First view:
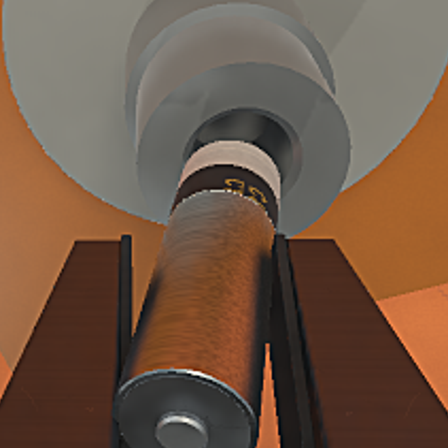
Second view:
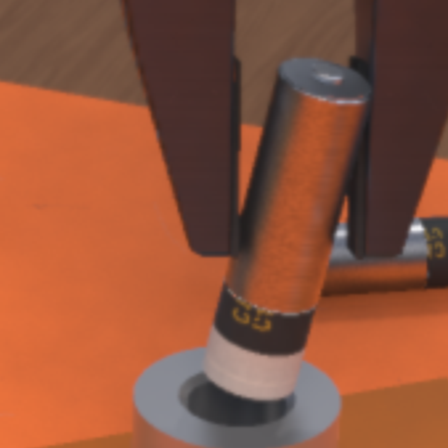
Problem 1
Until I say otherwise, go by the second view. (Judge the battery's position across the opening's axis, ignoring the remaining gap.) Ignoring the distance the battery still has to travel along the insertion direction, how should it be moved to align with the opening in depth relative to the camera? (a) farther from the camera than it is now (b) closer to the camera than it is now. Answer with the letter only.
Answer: b

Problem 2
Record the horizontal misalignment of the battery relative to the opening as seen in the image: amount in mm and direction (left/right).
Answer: 1.6 mm right

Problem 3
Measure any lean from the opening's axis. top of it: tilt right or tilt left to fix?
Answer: left

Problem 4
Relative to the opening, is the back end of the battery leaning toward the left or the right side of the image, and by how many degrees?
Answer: Toward the right side, 11 degrees
